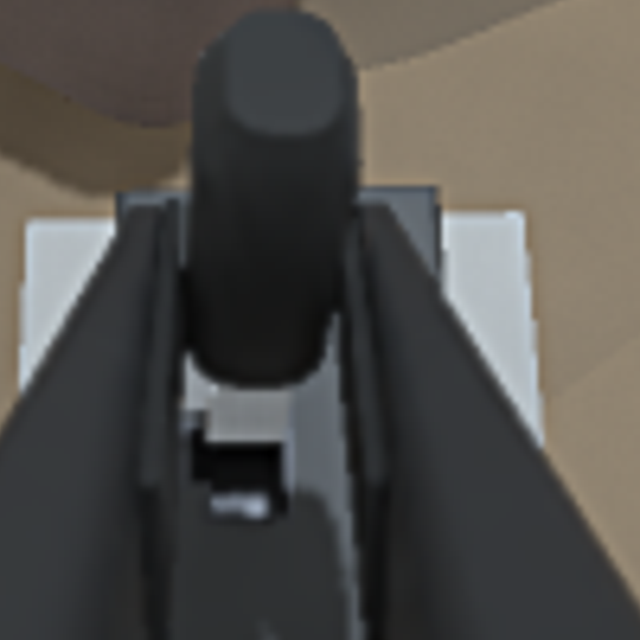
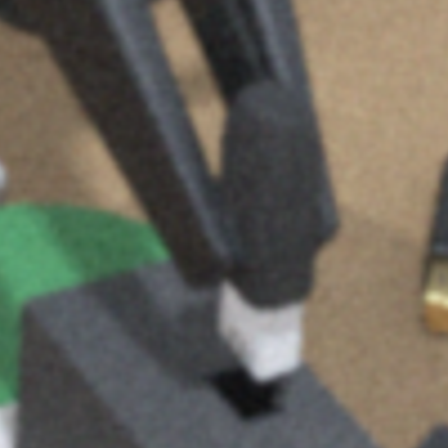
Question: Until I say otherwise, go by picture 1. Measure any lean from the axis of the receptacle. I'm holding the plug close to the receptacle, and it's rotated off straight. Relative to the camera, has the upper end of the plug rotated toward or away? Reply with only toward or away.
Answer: away

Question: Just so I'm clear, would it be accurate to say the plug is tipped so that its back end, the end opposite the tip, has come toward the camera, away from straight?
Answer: No

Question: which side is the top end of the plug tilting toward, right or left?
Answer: right

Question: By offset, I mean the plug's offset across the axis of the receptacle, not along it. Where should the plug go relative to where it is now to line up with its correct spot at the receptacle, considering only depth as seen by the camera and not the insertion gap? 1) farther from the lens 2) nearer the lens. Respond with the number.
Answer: 2

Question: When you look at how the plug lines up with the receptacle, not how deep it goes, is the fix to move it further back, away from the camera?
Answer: No

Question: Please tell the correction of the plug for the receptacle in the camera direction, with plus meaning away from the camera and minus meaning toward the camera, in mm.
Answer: -3.0 mm
